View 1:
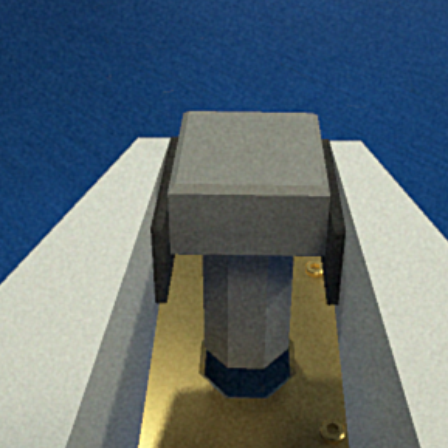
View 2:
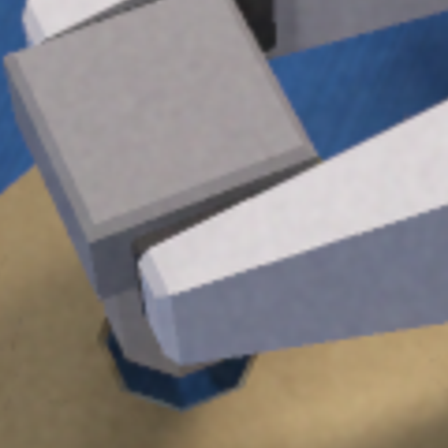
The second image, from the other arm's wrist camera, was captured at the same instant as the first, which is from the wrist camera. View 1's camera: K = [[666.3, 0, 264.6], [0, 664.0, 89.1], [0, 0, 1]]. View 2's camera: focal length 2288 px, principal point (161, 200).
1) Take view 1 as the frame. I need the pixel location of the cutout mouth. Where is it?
(247, 357)

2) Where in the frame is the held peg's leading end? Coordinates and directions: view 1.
(246, 333)

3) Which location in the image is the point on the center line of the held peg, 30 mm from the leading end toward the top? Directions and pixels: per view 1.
(249, 197)

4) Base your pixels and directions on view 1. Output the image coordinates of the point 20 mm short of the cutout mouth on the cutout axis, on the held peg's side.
(249, 274)

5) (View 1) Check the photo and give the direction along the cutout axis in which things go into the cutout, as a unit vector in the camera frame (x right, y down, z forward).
[-0.03, 0.89, 0.46]

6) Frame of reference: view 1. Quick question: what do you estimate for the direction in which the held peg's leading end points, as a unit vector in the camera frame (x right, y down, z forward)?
[-0.03, 0.89, 0.46]

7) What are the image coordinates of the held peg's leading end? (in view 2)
(179, 310)

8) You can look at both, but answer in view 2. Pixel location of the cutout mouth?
(181, 335)

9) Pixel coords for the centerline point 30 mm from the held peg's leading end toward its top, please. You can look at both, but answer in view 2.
(162, 157)

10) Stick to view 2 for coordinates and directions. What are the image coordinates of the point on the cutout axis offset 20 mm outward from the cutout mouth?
(171, 241)

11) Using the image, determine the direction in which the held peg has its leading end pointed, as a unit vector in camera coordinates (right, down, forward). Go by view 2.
[0.06, 0.53, 0.85]

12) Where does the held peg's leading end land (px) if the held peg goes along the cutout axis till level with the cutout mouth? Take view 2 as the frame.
(182, 337)

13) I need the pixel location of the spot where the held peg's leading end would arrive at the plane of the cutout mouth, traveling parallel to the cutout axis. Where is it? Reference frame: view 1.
(246, 357)
